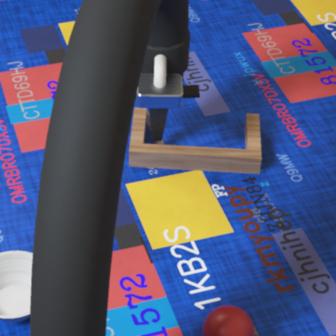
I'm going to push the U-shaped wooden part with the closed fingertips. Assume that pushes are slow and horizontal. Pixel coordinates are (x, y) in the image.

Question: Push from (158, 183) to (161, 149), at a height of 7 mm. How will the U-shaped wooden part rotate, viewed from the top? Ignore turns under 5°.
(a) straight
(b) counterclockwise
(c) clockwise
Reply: c
